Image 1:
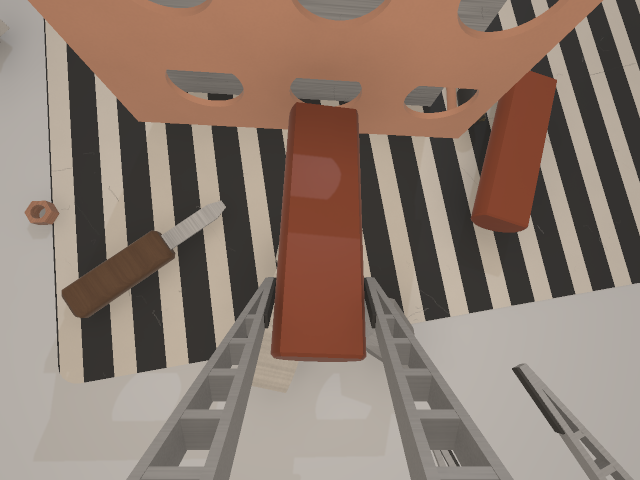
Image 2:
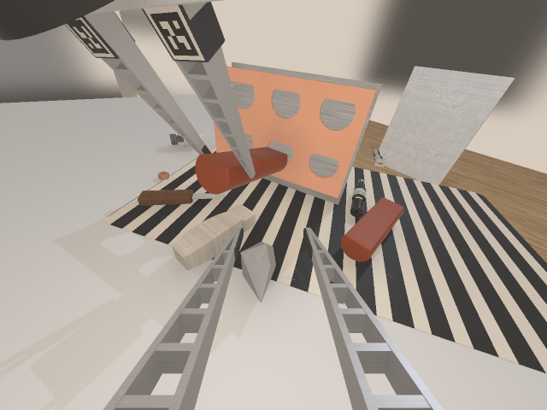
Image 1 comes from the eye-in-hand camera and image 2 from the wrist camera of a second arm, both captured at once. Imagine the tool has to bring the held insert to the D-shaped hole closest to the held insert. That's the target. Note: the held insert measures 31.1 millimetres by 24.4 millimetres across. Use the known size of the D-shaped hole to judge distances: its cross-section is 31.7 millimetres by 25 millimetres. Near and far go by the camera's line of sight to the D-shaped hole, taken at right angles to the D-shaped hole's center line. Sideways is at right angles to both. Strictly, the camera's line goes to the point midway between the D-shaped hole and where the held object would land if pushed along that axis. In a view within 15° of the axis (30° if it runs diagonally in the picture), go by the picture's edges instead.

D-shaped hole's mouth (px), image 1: (325, 93)
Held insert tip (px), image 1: (323, 118)
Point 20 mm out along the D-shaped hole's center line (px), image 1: (325, 135)
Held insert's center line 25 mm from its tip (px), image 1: (322, 164)
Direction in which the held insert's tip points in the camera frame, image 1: [0.02, -0.92, 0.40]
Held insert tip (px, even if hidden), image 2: (275, 158)
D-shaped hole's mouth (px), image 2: (279, 151)
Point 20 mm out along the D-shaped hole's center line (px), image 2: (271, 157)
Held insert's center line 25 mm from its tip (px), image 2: (264, 160)
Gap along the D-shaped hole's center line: 9.4 mm
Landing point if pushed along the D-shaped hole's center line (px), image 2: (279, 155)
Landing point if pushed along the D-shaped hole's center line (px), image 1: (324, 99)
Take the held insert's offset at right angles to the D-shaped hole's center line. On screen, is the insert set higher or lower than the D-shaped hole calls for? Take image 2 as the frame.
lower
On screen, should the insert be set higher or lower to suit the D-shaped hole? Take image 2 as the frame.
higher
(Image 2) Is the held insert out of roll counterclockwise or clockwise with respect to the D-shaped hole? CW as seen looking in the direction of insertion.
Clockwise
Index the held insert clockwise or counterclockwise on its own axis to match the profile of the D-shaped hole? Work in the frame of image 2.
Counterclockwise
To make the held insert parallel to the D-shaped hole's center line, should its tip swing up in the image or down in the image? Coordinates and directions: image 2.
Up
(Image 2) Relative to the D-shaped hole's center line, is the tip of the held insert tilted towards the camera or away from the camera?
Away
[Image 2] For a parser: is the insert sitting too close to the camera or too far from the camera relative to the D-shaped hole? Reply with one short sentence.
It is too far from the camera.
